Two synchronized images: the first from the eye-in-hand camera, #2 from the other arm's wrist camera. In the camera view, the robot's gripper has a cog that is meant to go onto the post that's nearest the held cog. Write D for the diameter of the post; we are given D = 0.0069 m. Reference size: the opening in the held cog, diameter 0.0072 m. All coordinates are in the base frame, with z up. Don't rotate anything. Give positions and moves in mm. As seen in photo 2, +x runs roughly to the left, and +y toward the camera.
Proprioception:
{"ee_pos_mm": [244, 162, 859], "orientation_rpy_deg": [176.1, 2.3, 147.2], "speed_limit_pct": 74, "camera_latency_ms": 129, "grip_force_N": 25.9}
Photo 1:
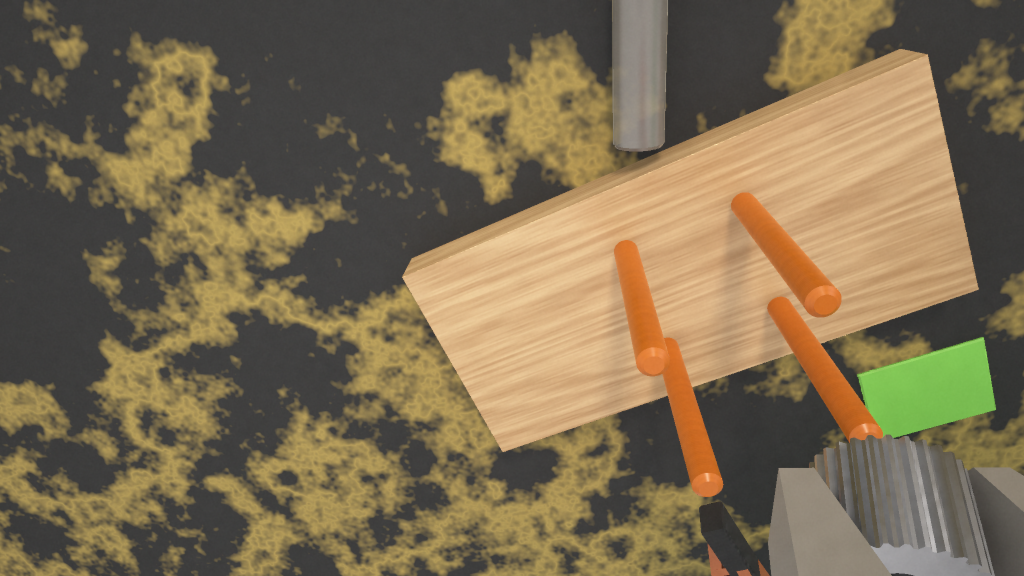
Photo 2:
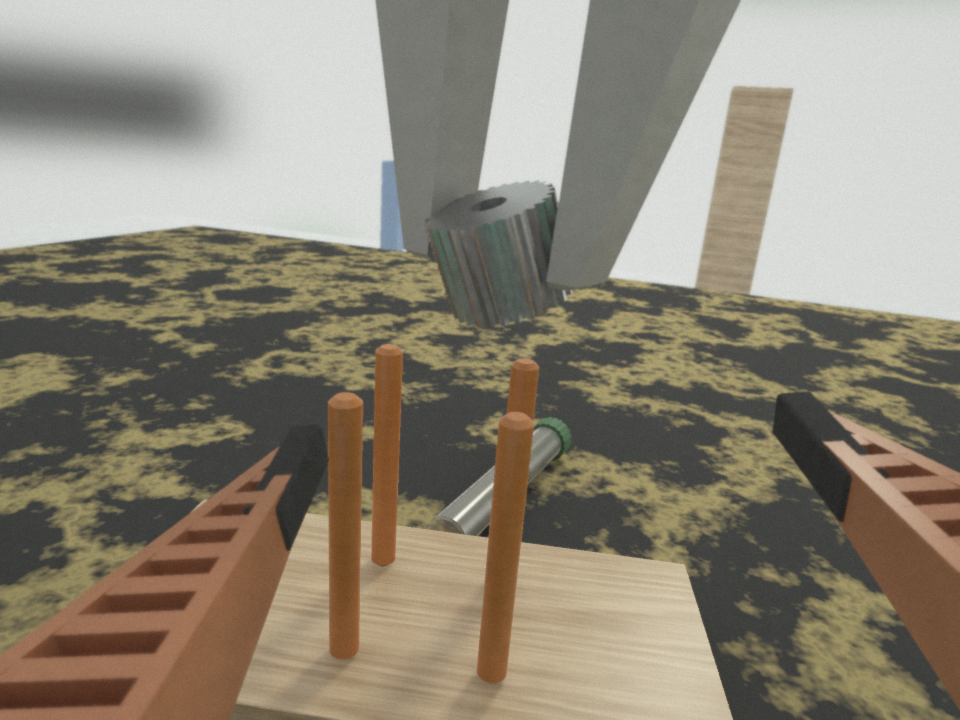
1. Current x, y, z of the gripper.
[244, 162, 859]

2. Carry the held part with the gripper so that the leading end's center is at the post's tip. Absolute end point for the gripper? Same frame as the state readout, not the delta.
[242, 173, 838]
